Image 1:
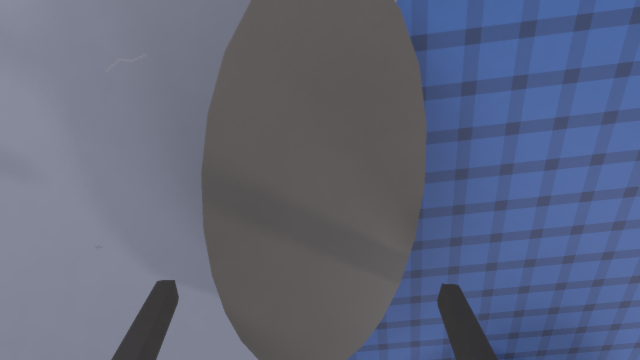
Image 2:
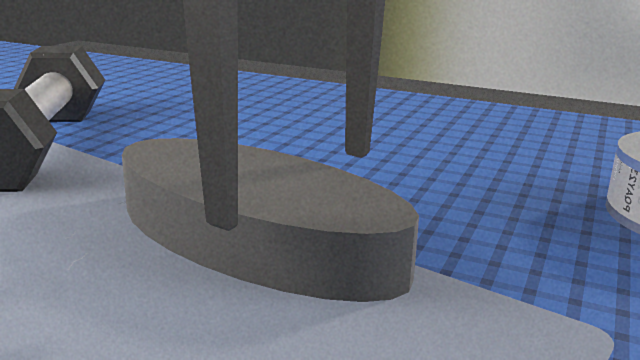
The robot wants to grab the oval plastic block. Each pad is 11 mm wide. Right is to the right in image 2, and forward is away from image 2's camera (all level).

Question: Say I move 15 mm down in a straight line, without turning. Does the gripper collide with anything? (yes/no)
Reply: no
